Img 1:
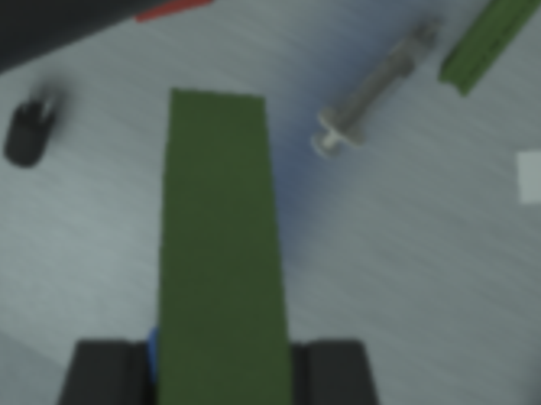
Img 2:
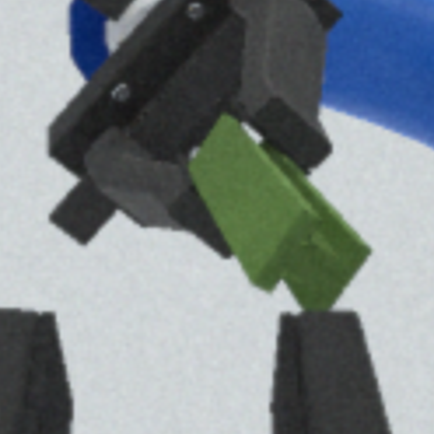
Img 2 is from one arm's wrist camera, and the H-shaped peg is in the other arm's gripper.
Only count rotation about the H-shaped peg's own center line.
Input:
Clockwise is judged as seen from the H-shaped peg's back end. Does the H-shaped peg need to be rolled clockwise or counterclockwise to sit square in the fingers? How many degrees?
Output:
8.4° counterclockwise

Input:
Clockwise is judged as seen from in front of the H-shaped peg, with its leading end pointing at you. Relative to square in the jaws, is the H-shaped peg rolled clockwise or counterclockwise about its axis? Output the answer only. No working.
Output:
counterclockwise
